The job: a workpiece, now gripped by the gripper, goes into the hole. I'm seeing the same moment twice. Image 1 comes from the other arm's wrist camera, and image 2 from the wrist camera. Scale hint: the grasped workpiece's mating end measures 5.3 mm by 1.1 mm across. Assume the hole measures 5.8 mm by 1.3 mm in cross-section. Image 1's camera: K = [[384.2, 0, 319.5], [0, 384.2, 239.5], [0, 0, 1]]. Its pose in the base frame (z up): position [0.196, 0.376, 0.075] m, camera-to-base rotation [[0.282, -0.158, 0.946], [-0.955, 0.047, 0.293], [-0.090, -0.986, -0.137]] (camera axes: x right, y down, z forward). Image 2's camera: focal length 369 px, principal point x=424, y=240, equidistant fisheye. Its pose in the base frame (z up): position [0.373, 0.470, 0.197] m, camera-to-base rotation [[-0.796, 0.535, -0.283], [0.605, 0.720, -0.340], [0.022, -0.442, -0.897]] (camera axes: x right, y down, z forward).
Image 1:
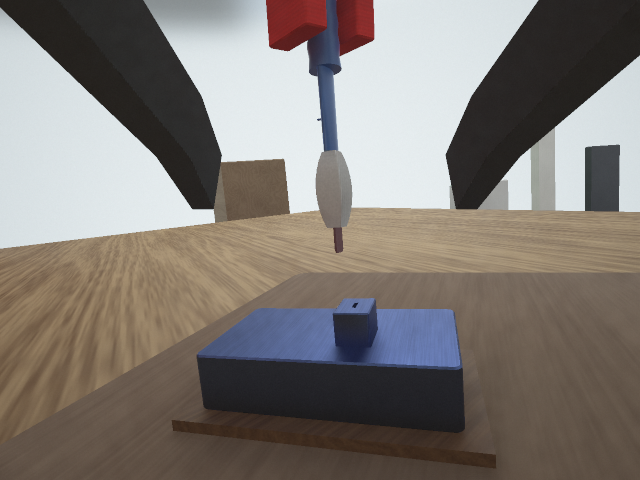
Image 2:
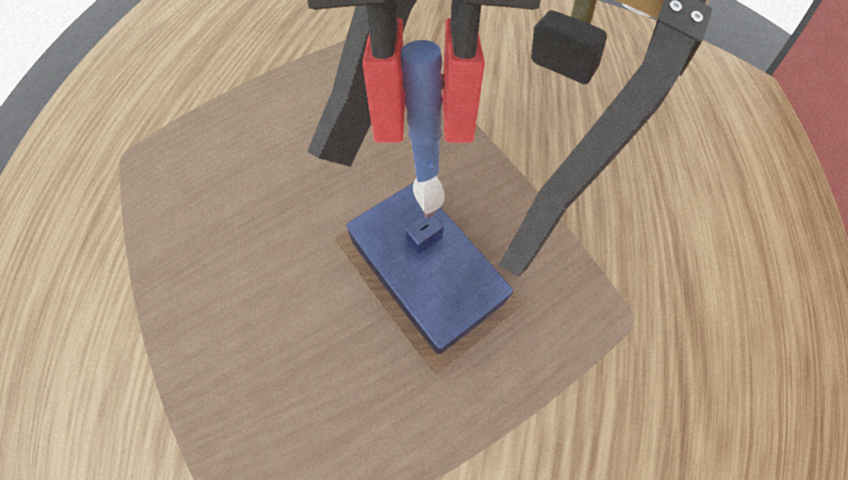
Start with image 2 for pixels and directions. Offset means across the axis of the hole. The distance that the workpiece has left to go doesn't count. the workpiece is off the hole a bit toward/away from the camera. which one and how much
toward, 3.4 mm
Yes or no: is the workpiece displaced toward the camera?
Yes
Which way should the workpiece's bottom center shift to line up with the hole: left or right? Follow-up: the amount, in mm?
left, 2.3 mm
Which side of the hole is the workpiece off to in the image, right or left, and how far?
Right, 2.3 mm
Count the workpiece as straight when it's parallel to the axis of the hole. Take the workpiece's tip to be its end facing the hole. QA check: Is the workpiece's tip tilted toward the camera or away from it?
The tip is tilted 4° away from the camera.
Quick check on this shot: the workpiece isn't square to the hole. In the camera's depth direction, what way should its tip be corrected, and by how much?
Toward the camera, 4°
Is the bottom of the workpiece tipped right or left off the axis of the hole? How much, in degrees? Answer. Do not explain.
right, 3°
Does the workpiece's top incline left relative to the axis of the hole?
yes
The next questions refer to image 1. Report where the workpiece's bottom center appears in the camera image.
x=338, y=252
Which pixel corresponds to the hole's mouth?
x=355, y=305
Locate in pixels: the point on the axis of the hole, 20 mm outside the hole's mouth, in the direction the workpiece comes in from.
x=350, y=246
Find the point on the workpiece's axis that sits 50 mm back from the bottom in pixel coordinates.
x=327, y=99
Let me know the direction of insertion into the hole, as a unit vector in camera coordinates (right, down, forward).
[0.09, 0.99, 0.14]
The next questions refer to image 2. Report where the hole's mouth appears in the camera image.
x=424, y=227
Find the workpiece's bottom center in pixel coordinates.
x=430, y=215
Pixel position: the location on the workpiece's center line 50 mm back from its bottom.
x=426, y=149
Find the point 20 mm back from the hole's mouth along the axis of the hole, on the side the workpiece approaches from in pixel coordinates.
x=425, y=206
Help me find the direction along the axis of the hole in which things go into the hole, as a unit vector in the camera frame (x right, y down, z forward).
[-0.02, 0.44, 0.90]
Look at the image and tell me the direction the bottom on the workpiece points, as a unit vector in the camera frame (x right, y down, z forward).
[0.04, 0.39, 0.92]
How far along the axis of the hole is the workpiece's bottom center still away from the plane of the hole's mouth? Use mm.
18.0 mm
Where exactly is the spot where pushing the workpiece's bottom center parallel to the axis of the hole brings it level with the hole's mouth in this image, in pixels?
x=428, y=234
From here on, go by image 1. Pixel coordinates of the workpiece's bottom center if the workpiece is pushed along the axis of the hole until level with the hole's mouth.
x=343, y=304
